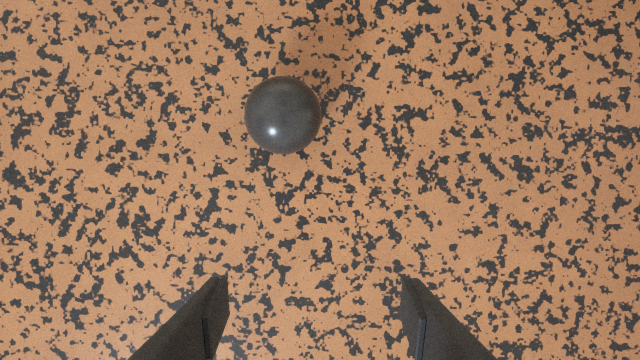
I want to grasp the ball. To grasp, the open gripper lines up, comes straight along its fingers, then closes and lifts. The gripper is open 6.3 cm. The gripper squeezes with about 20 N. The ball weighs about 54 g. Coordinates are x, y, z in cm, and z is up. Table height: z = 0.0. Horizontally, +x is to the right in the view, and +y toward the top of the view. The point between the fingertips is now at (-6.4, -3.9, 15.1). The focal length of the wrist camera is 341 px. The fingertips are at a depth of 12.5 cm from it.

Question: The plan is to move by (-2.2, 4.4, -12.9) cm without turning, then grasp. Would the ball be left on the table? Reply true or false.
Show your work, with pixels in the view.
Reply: Open fingertips: (243, 174) and (328, 175)
Their height above the table: 2.3 cm
Way in: clear.
Between the pads: nothing. They close 0.8 cm to the side of it.
Answer: true

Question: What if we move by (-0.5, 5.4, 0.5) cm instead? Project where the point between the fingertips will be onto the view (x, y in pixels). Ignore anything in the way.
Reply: (300, 146)

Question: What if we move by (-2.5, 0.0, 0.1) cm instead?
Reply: (245, 297)

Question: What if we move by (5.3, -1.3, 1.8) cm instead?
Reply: (482, 356)

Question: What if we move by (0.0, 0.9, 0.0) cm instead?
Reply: (314, 270)
